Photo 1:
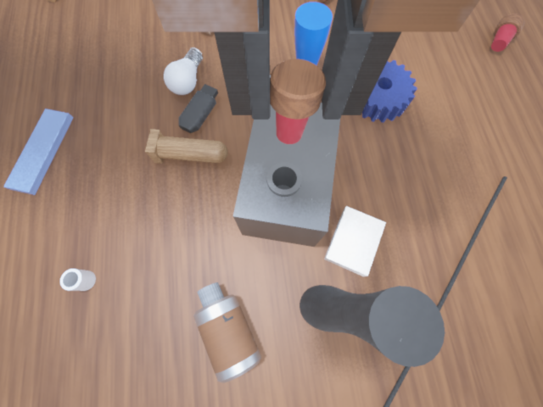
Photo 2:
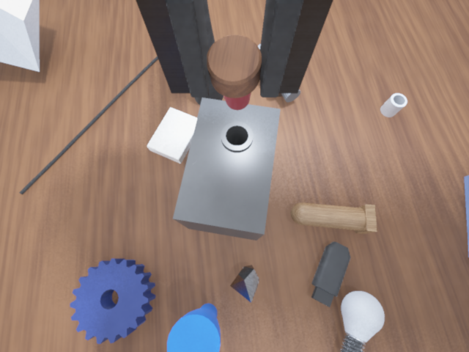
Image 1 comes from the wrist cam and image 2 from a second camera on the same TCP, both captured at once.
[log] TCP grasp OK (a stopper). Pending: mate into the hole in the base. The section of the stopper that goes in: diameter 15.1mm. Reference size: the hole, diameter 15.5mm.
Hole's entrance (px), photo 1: (284, 177)
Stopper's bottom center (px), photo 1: (288, 133)
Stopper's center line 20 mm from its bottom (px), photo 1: (294, 102)
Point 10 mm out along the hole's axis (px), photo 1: (285, 171)
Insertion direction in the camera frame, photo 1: [0.00, 0.30, 0.95]
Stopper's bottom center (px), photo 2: (237, 98)
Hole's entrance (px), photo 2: (237, 135)
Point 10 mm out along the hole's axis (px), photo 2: (237, 128)
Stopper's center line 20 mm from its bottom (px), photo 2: (235, 76)
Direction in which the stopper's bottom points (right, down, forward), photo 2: [0.06, 0.17, 0.98]
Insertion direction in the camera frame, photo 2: [0.00, 0.31, 0.95]
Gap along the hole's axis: 46.6 mm
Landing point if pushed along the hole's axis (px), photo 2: (236, 139)
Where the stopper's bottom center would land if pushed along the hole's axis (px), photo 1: (284, 173)
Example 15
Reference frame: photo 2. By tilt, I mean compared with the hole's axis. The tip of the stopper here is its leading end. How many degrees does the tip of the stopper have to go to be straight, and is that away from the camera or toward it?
8.5°, toward the camera
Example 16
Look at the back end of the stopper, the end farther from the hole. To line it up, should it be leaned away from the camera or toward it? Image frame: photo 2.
Away
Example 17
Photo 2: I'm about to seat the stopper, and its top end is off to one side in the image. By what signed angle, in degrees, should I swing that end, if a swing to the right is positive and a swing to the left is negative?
3.2°
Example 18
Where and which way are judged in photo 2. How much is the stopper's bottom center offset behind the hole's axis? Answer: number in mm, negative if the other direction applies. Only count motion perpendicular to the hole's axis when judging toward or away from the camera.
-3.3
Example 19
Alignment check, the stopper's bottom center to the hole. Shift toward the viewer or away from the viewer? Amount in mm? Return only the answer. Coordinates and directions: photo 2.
Away, 3.3 mm
